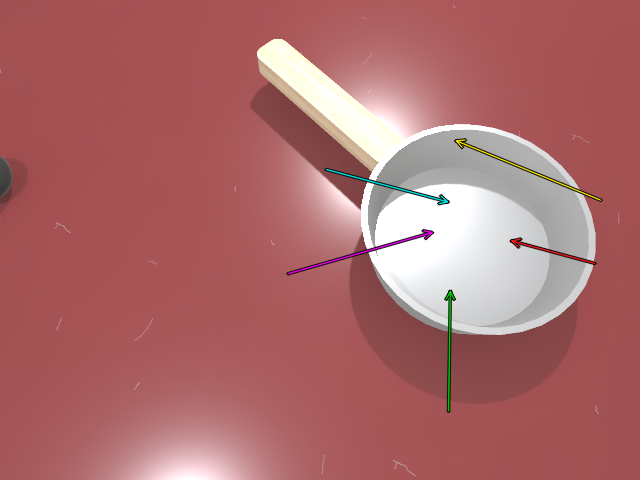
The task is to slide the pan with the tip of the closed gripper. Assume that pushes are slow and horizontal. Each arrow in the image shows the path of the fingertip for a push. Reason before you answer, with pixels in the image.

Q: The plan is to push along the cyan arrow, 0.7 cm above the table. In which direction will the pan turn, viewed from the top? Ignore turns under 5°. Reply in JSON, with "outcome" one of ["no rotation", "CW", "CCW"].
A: Center of mass: (451, 223)
Path: (326, 169) to (447, 201)
Looking along the push, its line passes 1.6 cm left of the center of mass.
Pushing on the left turns it clockwise.
Answer: {"outcome": "CW"}
